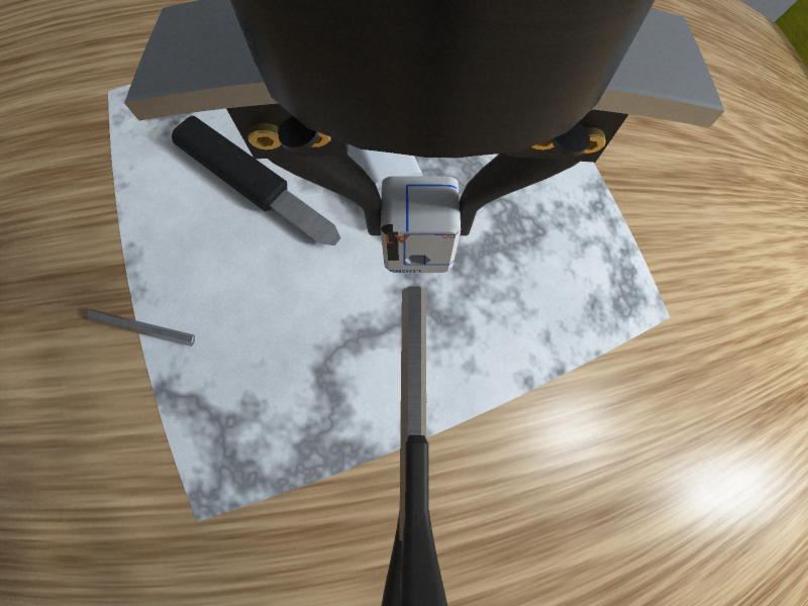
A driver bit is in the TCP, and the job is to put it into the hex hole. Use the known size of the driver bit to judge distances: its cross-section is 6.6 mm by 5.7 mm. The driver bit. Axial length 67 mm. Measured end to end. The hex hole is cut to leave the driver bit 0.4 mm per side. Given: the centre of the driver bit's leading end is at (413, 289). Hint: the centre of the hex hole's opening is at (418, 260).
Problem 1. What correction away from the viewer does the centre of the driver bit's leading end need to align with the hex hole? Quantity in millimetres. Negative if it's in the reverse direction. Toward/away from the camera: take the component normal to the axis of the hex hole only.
1.8
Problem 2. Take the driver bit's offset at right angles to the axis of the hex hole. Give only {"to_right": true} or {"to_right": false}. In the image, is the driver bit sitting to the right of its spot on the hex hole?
{"to_right": false}
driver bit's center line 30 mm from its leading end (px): (413, 399)
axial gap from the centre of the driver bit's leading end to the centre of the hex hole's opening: 9.6 mm
